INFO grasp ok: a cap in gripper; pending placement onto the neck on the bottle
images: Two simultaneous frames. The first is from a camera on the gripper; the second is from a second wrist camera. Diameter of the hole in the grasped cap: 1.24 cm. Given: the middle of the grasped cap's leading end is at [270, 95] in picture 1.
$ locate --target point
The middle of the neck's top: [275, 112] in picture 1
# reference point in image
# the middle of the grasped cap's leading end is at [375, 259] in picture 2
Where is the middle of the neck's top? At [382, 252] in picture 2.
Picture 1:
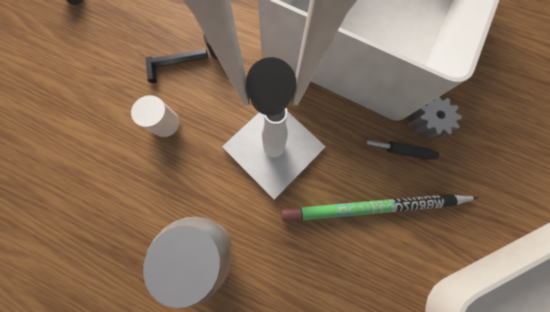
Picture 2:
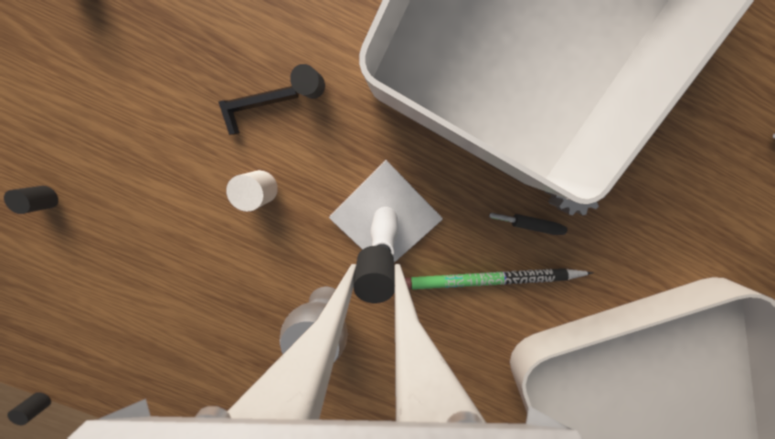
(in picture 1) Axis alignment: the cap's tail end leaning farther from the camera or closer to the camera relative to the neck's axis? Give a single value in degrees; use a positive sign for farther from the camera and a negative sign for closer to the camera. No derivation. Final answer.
-16
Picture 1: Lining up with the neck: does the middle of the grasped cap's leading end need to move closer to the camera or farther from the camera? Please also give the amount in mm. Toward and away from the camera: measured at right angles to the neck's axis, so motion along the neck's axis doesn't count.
Closer, 1.6 mm
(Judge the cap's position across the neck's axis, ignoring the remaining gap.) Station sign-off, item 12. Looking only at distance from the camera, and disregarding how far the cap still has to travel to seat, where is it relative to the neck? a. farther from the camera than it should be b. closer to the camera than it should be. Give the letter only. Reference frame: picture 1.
a
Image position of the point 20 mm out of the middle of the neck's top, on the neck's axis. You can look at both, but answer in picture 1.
[276, 90]
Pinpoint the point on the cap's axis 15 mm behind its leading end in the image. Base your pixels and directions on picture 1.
[271, 85]
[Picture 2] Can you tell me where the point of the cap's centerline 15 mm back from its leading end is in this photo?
[374, 284]
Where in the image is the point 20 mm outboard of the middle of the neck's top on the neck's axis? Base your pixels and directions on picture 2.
[380, 270]
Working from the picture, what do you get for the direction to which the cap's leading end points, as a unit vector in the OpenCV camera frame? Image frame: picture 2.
[-0.01, -0.52, 0.85]
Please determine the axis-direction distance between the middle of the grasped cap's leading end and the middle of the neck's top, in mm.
12.9 mm
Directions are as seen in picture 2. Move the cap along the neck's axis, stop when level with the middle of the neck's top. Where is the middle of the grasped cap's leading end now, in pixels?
[377, 249]
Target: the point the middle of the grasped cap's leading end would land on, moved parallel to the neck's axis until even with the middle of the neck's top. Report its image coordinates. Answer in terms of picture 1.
[270, 109]
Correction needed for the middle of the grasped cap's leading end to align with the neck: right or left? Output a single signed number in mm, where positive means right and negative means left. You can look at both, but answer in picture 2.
2.6
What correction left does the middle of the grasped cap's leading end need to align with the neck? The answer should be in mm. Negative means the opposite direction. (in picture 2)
-2.6
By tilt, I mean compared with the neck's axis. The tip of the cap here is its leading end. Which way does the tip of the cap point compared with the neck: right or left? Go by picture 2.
Left
